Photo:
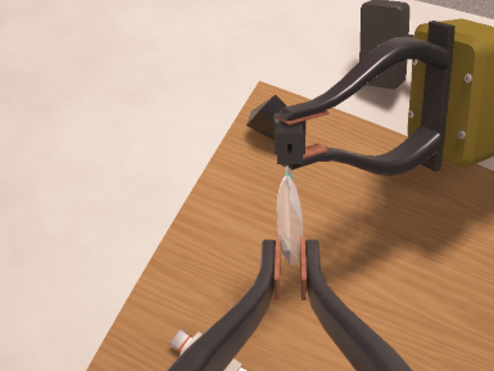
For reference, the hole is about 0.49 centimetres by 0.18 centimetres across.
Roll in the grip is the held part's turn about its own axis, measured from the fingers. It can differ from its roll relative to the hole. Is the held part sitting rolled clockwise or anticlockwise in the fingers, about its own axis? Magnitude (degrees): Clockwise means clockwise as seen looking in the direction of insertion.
Hard to tell from this view: somewhere between 17° anticlockwise and 51° anticlockwise. I'd look again from closer, or from another side.
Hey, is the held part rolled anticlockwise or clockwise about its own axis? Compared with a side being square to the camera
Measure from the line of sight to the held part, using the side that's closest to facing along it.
Anticlockwise
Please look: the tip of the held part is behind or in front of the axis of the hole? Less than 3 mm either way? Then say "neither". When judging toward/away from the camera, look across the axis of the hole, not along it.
neither
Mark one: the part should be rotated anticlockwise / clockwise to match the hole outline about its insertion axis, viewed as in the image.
clockwise
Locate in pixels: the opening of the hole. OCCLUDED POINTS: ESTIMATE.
x=290, y=149
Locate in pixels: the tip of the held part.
x=289, y=169
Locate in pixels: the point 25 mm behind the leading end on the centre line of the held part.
x=289, y=198
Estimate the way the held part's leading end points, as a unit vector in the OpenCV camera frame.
[0.03, -0.49, 0.87]
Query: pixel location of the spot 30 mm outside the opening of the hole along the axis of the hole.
x=290, y=179
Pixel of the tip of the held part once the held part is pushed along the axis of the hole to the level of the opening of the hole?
x=289, y=147
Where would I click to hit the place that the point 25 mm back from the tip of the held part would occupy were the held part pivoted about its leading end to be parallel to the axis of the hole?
x=289, y=198
